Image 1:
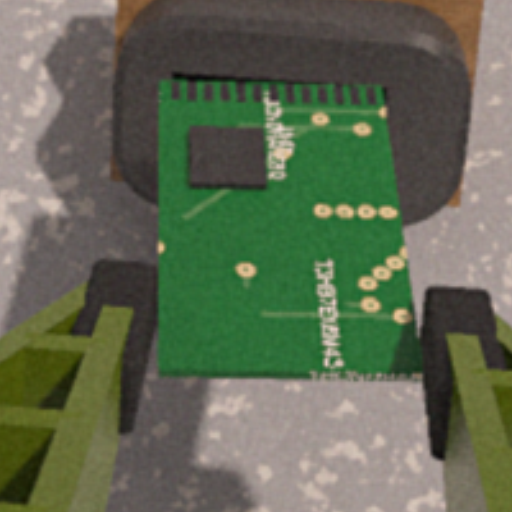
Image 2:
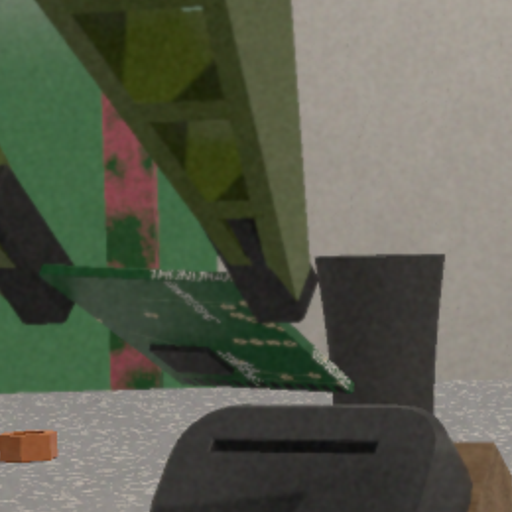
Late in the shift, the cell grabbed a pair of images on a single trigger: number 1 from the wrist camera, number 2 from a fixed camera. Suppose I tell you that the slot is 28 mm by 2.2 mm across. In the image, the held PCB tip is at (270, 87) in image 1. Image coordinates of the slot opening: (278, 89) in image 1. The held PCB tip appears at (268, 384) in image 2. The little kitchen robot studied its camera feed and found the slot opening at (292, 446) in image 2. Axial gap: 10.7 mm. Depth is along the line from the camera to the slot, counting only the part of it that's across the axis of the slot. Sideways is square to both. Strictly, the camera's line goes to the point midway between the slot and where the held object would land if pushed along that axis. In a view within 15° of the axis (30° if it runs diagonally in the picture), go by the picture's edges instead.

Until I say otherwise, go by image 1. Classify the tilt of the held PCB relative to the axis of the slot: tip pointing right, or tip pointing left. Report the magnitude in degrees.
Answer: Left, 6°

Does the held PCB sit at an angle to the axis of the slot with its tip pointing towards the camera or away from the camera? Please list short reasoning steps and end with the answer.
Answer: If it were straight, the held PCB would be seen about 20° from end-on
It's seen about 38° from end-on
Its rear end leans 38 - 20 = 18° away from the camera, so its tip points towards the camera
Final answer: Towards

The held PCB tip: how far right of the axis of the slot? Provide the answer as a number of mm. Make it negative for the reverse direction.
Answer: -1.0

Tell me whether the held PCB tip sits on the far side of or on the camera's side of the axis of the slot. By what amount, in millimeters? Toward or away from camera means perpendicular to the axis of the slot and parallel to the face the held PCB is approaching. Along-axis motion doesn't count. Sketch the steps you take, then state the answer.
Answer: Image 1: tip at (270, 87), slot at (278, 89)
Image 2: tip at (268, 384), slot at (292, 446)
Let g be the gap along the axis, d the offset away from image 1's camera, and s the offset to the right in image 1
s ≈ -1.0 mm
In image 1 it looks -0.1 mm out along the axis: 0.34 g + 0.94 d + 0.01 s = -0.1
In image 2 it looks 9.8 mm out along the axis: 0.67 g - 0.54 d - 0.51 s = 9.8
Solving: g = 10.7 mm, d = -4.0 mm
Final answer: Camera's side, 4.0 mm

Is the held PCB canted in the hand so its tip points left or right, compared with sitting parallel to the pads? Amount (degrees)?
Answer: Left, 6°
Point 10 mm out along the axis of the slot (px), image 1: (275, 116)
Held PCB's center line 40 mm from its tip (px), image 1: (287, 319)
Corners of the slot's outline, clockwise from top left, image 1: (171, 73), (386, 89), (385, 104), (170, 89)
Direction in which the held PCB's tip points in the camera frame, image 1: [-0.01, -0.64, 0.77]
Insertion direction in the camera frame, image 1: [0.07, -0.37, 0.93]
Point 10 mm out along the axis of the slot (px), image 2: (267, 408)
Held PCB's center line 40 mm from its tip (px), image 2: (161, 294)
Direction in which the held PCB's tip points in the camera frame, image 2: [0.16, 0.34, 0.93]
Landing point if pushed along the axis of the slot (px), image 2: (294, 424)
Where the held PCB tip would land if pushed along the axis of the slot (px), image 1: (273, 59)

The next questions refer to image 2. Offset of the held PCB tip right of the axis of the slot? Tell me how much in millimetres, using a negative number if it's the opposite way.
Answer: 2.0

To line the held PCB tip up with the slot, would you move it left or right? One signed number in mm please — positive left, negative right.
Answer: 2.0
